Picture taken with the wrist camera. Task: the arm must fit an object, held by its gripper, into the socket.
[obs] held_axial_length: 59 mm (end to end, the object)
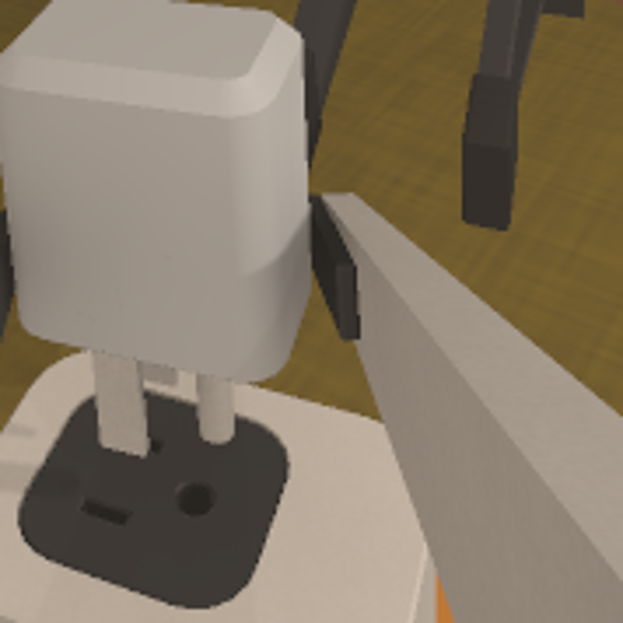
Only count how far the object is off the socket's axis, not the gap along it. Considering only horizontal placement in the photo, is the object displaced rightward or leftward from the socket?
It's displaced rightward.

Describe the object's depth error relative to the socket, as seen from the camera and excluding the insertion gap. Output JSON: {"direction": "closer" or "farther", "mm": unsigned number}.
{"direction": "closer", "mm": 0.9}

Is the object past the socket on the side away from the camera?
No
